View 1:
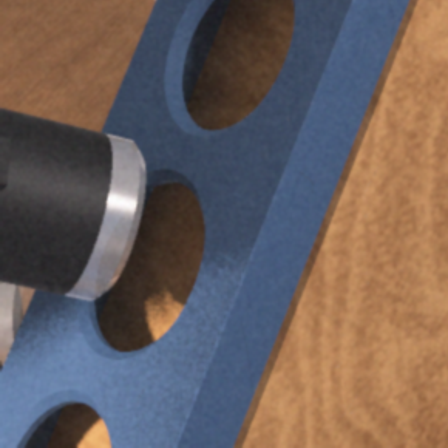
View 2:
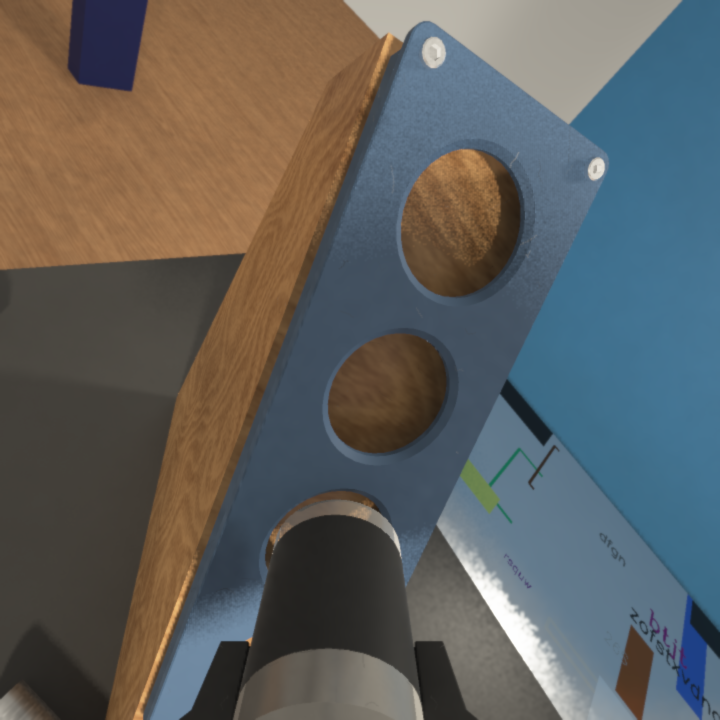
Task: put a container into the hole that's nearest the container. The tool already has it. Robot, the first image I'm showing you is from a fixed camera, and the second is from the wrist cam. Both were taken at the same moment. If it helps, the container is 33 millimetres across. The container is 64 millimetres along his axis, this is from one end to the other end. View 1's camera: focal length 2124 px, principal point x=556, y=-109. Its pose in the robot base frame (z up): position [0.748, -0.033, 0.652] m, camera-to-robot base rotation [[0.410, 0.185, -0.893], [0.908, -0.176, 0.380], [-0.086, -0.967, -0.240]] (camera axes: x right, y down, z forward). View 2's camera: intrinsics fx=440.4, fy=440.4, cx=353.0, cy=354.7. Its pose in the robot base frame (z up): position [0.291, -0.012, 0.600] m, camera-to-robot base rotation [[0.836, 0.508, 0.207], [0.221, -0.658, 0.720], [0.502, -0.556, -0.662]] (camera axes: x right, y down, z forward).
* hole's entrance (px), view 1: x=139, y=262
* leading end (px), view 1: x=118, y=221
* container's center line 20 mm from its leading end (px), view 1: x=23, y=199
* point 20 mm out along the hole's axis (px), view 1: x=61, y=236
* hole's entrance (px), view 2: x=329, y=548
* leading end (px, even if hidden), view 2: x=337, y=546
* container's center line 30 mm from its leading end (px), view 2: x=332, y=655
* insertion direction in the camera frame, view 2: [-0.34, -0.32, 0.89]
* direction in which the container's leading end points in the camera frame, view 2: [0.00, -0.32, 0.95]
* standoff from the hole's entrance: 7.0 mm
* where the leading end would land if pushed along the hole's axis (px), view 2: x=329, y=529
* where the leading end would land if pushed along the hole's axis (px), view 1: x=144, y=231
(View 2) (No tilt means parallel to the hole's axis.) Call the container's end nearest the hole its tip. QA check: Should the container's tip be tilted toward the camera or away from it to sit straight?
The tip should be tilted 7.0° toward the camera.
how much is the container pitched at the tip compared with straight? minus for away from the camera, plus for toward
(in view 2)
-7.0°
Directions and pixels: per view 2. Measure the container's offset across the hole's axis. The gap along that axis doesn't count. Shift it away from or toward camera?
Away
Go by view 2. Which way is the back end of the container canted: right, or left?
It's canted left.
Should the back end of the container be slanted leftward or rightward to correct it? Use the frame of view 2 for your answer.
It should be slanted rightward.
